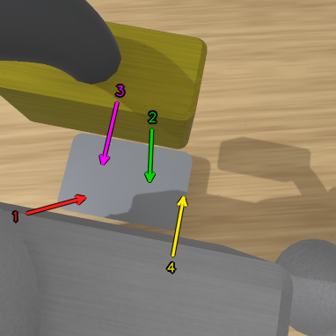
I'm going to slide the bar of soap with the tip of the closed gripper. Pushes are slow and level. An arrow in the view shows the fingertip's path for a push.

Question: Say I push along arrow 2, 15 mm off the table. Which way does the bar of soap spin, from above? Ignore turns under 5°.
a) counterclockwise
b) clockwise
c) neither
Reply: b

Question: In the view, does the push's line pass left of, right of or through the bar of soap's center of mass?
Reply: Right of it

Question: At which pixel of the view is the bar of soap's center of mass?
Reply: (128, 183)

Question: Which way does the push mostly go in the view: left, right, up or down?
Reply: down
